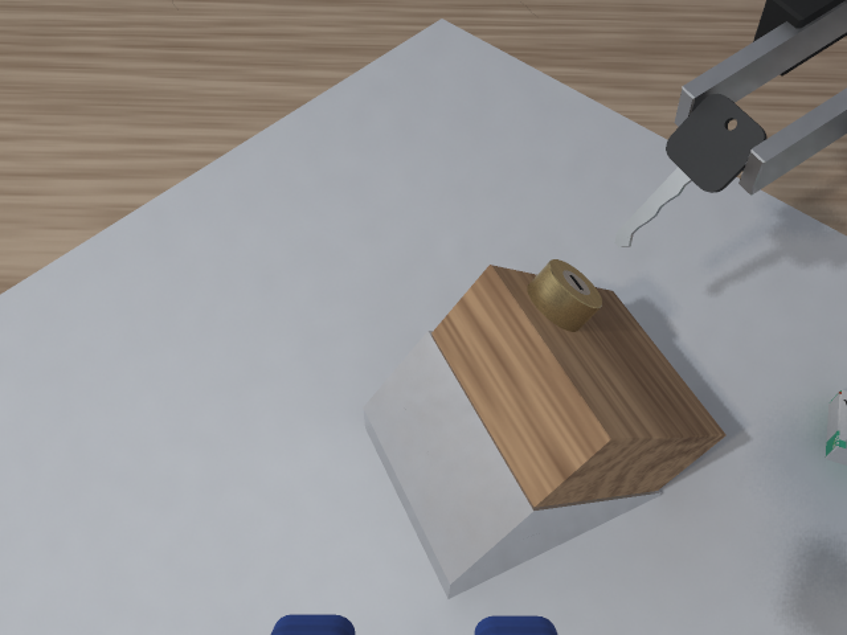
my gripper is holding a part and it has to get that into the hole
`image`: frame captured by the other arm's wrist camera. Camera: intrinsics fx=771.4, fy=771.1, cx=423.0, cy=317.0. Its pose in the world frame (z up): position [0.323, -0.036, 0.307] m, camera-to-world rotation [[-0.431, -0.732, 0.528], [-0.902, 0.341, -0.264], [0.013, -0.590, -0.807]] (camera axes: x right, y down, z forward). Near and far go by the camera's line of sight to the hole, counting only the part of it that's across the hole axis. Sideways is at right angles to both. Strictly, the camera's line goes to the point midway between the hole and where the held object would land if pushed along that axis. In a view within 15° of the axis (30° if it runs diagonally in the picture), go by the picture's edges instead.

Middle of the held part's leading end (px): [617, 245]
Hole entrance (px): [576, 282]
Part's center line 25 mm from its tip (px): [667, 193]
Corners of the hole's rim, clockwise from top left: [568, 275], [573, 275], [584, 290], [580, 289]
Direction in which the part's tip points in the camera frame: [-0.56, 0.67, 0.48]
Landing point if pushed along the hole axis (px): [580, 285]
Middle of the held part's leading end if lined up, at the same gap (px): [613, 243]
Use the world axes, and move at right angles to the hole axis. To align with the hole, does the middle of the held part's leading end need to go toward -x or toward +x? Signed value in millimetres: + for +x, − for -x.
0.9
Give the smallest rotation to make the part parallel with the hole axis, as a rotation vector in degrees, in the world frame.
[0, 0, 0]
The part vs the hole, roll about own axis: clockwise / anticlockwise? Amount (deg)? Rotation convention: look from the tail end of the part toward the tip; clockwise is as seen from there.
Unclear from this view: somewhere between 4° anticlockwise and 36° anticlockwise. A closer look or another angle would help.
